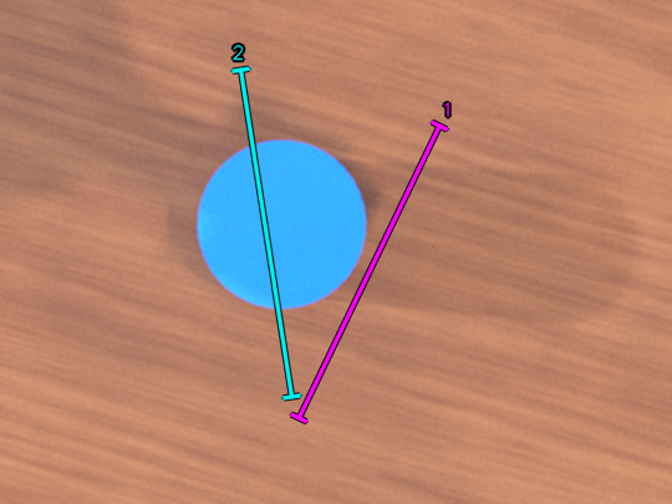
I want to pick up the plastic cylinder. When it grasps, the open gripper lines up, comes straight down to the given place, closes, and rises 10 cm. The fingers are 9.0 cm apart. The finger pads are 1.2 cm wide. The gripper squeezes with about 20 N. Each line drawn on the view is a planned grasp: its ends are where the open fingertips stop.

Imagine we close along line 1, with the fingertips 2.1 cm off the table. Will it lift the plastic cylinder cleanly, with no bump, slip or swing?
No.
